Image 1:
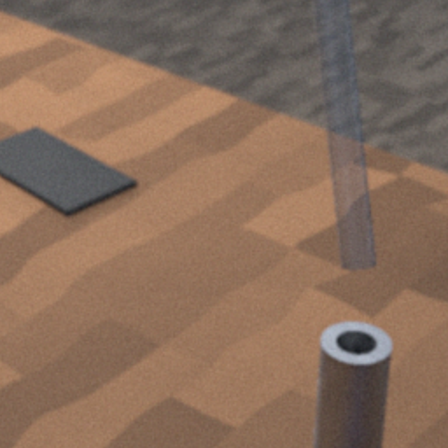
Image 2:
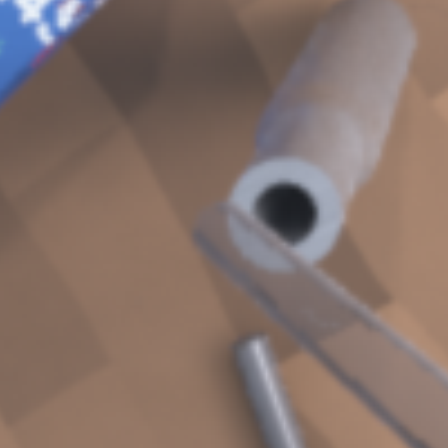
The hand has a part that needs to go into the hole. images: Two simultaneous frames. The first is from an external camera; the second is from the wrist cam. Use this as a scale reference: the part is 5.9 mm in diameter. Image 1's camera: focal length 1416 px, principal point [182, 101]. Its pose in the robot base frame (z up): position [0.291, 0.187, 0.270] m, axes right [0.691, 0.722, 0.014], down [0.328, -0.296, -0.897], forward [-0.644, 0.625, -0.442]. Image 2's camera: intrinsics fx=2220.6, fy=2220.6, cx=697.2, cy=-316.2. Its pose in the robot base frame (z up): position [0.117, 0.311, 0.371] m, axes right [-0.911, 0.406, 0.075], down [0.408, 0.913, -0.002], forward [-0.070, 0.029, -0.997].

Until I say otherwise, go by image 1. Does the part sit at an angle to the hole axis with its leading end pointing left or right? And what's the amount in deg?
right, 10.6°
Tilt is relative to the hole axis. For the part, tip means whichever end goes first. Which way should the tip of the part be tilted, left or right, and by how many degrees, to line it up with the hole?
Left, 10.6 degrees
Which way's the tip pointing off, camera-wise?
Toward the camera.
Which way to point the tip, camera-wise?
Away from the camera.
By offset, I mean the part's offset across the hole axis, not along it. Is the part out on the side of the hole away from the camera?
No
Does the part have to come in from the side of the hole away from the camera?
No
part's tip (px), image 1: [358, 265]
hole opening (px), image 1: [356, 342]
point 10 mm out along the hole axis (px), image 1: [360, 295]
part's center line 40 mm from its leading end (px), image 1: [333, 28]
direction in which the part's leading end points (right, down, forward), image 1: [0.12, 0.99, 0.10]
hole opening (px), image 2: [284, 214]
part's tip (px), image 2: [221, 229]
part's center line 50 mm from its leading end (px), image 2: [371, 360]
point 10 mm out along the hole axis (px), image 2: [274, 237]
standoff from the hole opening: 19.3 mm
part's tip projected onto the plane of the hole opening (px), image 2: [245, 187]
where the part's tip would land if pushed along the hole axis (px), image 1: [351, 359]
